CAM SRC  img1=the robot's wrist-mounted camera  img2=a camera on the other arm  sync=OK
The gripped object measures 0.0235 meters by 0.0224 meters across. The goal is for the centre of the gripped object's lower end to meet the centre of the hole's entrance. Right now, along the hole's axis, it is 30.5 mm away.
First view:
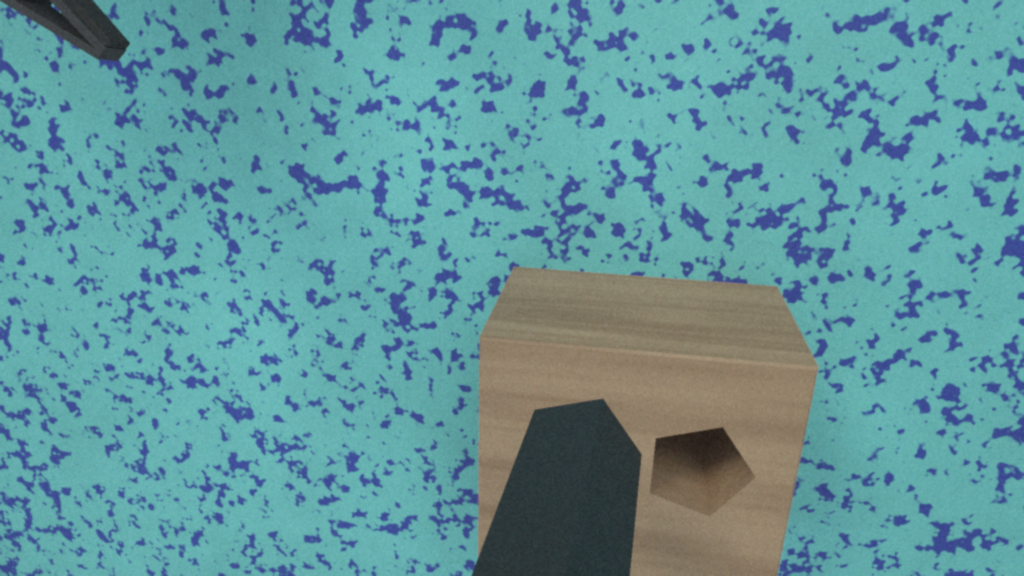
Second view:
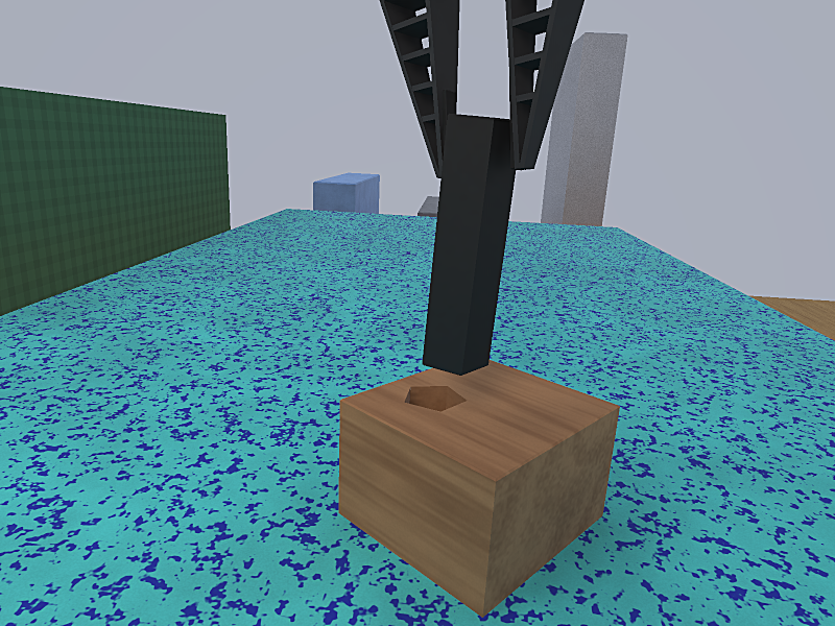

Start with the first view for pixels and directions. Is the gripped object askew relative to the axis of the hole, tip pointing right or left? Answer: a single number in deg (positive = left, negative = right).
-3

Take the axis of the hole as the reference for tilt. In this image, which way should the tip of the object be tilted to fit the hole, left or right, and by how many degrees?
Left, 3 degrees

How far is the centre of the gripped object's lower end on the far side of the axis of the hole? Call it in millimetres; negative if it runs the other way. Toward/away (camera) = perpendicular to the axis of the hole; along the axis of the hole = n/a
-27

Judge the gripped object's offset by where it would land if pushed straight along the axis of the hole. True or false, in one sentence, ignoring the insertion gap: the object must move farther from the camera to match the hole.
True, it must move farther from the camera.

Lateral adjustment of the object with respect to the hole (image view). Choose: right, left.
Right
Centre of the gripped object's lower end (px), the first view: [581, 444]
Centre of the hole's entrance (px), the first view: [698, 471]
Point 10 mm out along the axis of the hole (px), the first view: [701, 495]
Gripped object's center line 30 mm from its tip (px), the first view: [558, 541]
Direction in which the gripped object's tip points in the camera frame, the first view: [0.21, -0.35, 0.91]
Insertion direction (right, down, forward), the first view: [0.16, -0.36, 0.92]
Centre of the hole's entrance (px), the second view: [434, 397]
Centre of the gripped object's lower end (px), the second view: [452, 361]
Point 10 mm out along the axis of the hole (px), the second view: [435, 375]
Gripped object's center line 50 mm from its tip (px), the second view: [470, 219]
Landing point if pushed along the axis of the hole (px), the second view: [447, 439]
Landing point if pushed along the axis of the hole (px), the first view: [590, 376]

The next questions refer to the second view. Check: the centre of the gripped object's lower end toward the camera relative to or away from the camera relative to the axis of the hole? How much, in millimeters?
Toward, 37 mm

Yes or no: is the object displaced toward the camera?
Yes
